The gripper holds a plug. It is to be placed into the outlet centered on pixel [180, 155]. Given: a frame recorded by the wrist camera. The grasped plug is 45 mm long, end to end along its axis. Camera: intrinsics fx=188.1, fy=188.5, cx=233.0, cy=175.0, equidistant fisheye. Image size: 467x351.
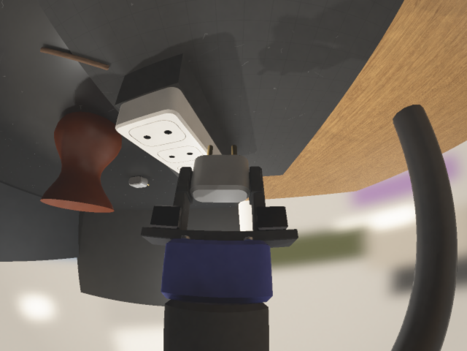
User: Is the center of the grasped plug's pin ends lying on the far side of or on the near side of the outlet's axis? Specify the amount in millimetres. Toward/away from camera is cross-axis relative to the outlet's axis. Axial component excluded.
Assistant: Hard to tell from this view: somewhere between 32.0 mm to the near side and 21.0 mm to the near side. A closer look or another angle would help.
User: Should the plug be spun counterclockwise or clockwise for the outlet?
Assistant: Counterclockwise
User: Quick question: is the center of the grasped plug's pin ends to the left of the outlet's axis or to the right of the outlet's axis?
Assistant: right
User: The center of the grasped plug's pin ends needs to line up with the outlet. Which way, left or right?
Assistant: left
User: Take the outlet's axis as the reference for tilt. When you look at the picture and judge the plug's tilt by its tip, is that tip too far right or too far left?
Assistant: The tip is too far right.
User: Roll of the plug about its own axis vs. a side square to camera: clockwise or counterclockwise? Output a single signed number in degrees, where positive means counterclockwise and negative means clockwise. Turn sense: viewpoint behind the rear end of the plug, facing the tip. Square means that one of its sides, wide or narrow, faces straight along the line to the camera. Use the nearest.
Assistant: 5
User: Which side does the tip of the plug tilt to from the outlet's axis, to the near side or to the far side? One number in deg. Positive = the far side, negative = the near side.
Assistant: 18
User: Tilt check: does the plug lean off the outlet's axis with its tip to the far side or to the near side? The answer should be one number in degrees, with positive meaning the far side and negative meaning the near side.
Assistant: 18
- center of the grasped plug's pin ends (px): [222, 146]
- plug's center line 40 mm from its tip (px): [220, 189]
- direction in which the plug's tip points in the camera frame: [0.00, -0.81, 0.58]
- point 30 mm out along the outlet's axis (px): [180, 186]
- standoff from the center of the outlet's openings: 5.5 mm
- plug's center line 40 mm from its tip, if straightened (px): [225, 195]
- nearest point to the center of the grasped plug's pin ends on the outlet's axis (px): [180, 160]
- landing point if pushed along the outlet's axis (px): [222, 140]
